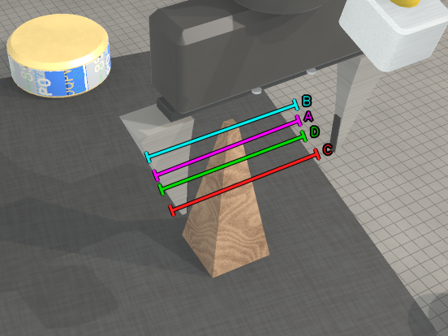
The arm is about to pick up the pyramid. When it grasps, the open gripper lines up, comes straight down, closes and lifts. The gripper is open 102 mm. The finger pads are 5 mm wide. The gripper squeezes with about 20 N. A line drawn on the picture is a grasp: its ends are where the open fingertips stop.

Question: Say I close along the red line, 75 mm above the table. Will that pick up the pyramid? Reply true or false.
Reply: false
